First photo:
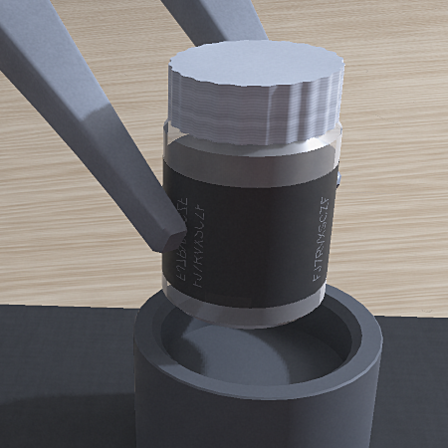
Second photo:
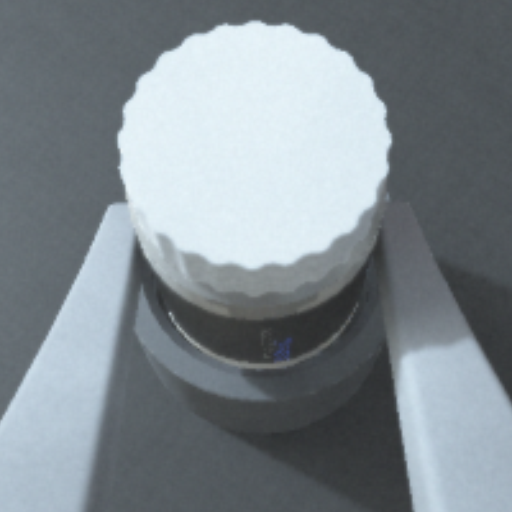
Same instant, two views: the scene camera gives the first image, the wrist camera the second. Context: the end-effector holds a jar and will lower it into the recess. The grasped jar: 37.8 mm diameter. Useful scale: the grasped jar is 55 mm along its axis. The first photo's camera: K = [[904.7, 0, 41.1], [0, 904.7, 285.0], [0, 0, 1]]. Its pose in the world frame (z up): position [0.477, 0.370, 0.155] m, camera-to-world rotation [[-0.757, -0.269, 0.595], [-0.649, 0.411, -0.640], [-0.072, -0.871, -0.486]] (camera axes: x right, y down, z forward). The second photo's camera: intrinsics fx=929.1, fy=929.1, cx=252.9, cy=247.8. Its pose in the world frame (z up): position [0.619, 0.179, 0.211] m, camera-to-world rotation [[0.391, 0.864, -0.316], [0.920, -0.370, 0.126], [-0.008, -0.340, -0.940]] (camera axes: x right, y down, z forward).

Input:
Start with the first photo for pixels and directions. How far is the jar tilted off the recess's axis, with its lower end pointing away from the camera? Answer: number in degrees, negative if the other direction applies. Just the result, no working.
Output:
-1

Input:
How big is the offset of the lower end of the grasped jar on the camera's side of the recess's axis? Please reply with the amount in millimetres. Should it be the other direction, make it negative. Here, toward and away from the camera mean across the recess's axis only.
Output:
-4.5

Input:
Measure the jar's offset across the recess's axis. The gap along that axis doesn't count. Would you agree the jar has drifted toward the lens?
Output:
No

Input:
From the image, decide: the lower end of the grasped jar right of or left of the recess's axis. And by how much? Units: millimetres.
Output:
left, 3.4 mm

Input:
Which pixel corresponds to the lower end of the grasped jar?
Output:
(241, 291)

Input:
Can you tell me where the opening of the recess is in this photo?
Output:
(254, 326)

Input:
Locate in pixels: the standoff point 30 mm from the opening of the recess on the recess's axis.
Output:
(260, 210)

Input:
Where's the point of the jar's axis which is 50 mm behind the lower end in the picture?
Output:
(253, 86)

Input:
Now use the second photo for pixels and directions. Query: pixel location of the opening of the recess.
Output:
(262, 255)

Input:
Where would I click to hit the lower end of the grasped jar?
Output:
(261, 272)

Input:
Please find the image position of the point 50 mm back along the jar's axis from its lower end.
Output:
(254, 156)

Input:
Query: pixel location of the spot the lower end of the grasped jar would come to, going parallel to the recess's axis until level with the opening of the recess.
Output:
(261, 283)

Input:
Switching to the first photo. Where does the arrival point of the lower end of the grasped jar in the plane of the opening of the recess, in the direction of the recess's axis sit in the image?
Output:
(240, 315)

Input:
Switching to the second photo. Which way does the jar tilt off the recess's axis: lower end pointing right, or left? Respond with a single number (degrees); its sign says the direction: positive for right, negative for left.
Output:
1

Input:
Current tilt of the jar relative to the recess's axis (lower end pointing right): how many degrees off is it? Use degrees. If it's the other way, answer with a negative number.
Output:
1
